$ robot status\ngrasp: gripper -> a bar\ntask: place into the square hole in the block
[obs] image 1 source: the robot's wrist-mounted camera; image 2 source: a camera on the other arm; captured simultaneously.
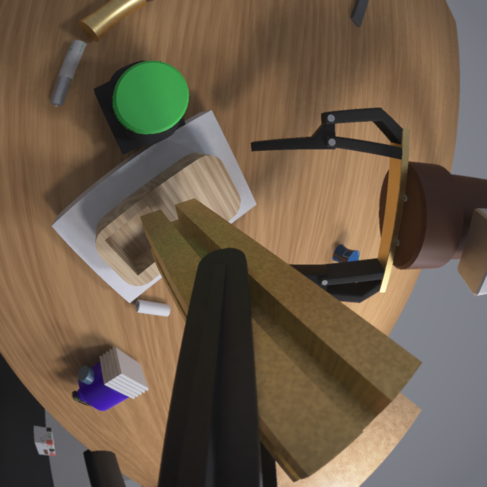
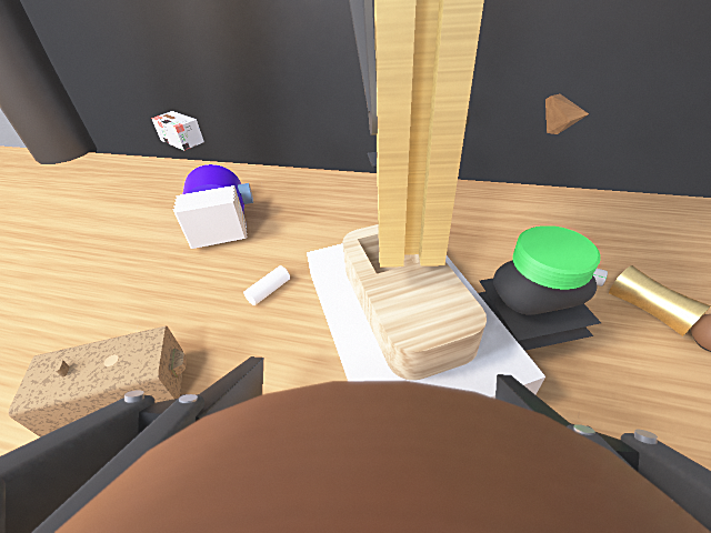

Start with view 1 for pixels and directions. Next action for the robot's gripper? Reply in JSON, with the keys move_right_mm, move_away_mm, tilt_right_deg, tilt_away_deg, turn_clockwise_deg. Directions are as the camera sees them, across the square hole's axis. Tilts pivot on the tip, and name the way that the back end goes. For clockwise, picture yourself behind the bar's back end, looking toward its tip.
{"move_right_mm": -18.8, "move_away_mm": 3.1, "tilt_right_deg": 0, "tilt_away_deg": 0, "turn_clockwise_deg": -19}
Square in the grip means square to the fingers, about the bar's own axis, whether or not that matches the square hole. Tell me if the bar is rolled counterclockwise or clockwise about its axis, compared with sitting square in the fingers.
Clockwise
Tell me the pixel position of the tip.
(174, 232)
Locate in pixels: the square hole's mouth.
(141, 242)
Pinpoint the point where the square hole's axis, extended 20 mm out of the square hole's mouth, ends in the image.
(148, 258)
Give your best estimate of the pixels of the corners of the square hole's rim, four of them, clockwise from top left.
(104, 240), (147, 205), (177, 244), (137, 275)
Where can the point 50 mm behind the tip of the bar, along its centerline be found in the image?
(213, 282)
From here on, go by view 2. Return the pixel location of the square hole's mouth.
(393, 248)
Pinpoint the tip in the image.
(409, 246)
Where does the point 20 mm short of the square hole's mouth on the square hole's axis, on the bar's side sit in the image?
(393, 219)
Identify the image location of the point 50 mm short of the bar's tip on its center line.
(414, 149)
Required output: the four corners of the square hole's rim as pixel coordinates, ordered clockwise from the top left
(357, 238), (407, 226), (432, 258), (376, 273)
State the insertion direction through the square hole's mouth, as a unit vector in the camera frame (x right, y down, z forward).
[0.05, 0.74, 0.67]
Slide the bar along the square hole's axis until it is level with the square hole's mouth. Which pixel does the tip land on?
(407, 269)
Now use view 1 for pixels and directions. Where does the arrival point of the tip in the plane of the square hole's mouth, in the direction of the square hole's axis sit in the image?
(166, 222)
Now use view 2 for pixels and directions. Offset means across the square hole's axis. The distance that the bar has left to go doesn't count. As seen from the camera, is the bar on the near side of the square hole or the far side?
near
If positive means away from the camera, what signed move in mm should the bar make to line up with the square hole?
+17 mm
